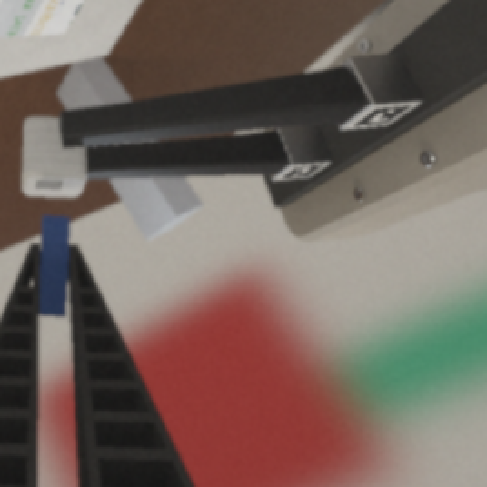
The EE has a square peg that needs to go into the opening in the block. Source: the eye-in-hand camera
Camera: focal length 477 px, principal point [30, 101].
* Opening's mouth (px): [48, 184]
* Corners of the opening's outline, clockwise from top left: [36, 179], [62, 180], [60, 189], [35, 188]
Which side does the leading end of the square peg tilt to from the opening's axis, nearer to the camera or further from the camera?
Nearer
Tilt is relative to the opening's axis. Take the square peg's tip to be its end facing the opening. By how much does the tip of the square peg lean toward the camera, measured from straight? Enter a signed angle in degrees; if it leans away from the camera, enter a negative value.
13°
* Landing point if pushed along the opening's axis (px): [56, 182]
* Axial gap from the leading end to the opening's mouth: 11.2 mm
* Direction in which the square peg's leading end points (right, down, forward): [0.07, -0.96, 0.28]
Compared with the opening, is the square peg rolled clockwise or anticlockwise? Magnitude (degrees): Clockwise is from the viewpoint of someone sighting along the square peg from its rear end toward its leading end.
Can't tell exactly from this view: somewhere between 20 degrees clockwise and 13 degrees anticlockwise. I'd look again from closer, or from another side.
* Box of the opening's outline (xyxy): [35, 179, 62, 189]
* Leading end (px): [56, 216]
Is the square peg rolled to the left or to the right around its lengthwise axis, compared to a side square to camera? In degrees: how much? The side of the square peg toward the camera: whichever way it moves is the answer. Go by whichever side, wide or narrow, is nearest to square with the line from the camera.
Hard to tell from this view: somewhere between 11 degrees left and 21 degrees right. A closer look or another angle would help.
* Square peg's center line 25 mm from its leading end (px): [51, 303]
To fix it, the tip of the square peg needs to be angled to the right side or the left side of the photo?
It needs to be angled to the left side.
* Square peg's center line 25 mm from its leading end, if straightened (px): [55, 303]
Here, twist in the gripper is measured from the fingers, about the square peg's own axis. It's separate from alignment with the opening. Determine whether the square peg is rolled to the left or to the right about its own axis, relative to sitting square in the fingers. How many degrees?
Unclear from this view: somewhere between 17 degrees left and 16 degrees right. A closer look or another angle would help.
